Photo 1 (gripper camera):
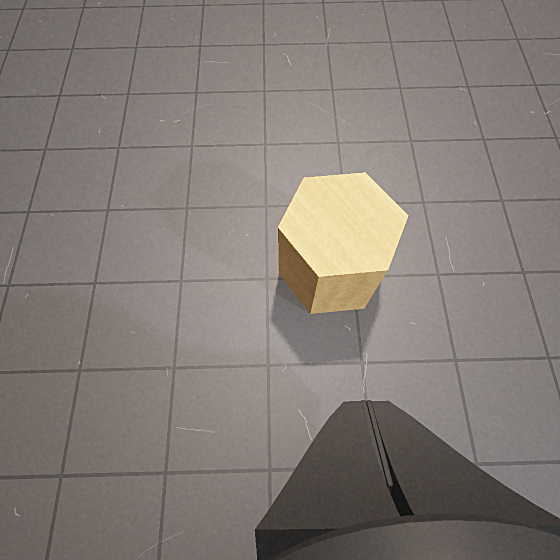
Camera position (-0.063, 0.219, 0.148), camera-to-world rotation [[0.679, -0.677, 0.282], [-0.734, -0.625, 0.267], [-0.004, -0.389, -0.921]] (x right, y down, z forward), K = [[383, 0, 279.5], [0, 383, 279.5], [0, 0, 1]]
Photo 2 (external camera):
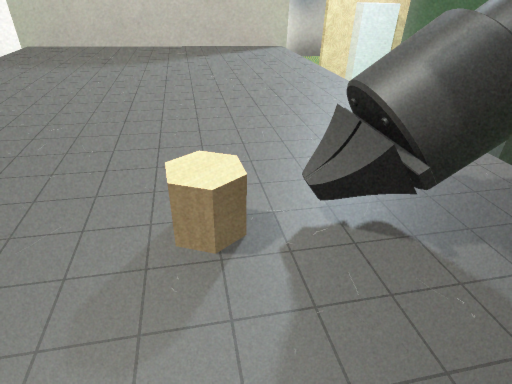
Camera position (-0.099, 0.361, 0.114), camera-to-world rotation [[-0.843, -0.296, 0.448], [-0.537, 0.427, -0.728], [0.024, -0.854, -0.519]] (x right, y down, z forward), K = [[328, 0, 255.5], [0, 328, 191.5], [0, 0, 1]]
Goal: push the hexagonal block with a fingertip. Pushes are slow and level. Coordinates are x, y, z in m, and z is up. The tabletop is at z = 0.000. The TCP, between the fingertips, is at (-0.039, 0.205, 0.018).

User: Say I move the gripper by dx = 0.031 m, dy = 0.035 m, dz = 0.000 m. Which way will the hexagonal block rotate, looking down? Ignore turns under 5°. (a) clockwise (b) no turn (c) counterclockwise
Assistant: b
